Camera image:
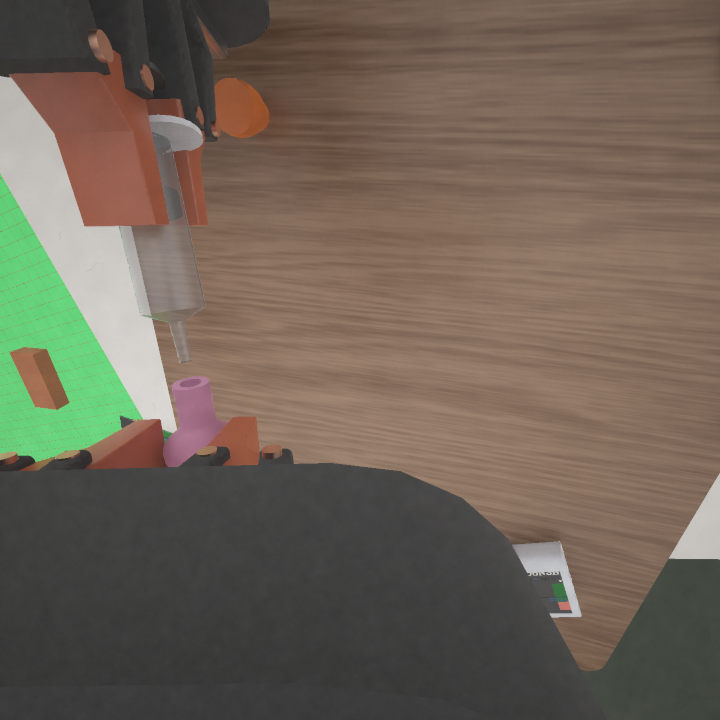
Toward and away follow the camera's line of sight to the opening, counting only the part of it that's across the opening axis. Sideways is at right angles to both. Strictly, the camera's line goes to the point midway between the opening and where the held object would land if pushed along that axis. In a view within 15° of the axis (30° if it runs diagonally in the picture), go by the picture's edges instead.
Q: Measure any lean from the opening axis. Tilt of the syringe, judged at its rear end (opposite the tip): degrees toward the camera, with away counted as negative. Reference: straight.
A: -12°
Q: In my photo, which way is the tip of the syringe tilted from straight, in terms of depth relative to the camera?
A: Toward the camera
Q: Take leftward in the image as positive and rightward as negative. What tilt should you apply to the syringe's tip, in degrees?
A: 2°
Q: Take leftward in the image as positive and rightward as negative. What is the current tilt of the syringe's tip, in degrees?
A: -2°
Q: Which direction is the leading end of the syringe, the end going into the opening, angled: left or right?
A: right
